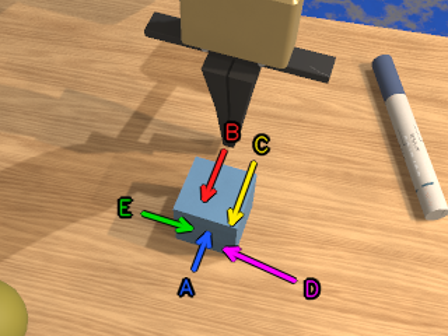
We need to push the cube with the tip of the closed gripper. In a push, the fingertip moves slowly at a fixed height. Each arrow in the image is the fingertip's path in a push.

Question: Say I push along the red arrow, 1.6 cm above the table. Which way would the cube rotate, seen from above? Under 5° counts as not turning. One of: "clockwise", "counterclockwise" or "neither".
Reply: counterclockwise

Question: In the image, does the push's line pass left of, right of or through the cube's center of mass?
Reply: Left of it

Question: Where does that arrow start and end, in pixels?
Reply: From (224, 151) to (204, 199)
